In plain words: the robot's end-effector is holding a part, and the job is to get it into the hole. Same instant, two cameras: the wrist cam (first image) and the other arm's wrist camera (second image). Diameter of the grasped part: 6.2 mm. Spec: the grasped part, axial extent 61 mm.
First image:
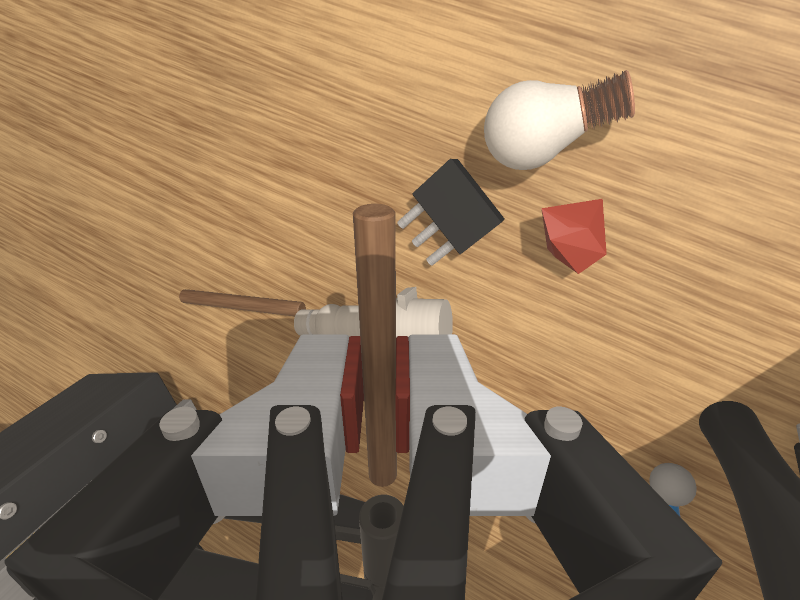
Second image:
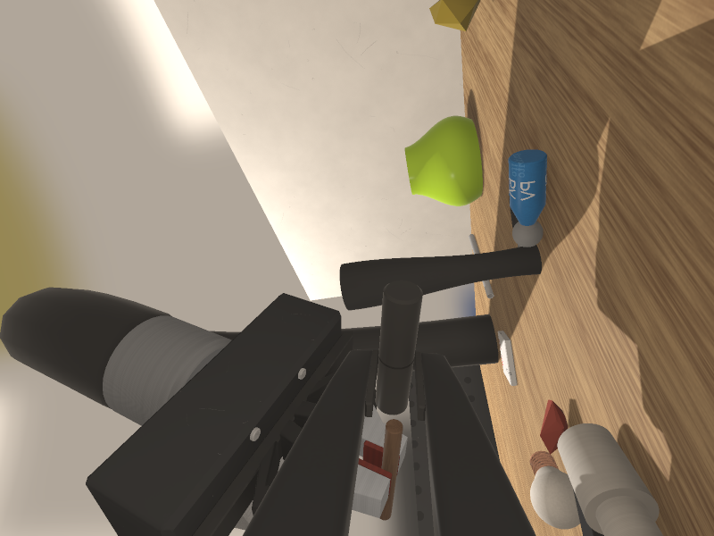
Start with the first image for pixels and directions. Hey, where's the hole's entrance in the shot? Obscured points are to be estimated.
(382, 515)
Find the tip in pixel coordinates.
(382, 475)
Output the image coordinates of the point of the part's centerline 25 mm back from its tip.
(380, 392)
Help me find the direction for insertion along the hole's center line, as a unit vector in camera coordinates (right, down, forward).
[0.00, 0.84, 0.54]
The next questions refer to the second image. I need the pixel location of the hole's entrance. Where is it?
(391, 402)
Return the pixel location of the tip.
(394, 425)
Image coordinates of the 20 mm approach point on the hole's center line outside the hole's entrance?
(387, 437)
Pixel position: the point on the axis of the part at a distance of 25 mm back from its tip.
(389, 465)
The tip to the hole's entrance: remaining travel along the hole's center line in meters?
0.0120 m
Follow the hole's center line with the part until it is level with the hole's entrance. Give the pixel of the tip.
(397, 403)
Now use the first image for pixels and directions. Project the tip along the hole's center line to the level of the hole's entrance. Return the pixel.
(383, 507)
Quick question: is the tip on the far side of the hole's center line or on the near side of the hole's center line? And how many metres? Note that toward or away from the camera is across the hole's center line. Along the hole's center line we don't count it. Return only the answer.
0.0019 m to the far side
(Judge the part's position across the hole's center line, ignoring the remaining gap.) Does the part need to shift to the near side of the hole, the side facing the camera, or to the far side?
near
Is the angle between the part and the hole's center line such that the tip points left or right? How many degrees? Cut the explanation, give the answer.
0 degrees
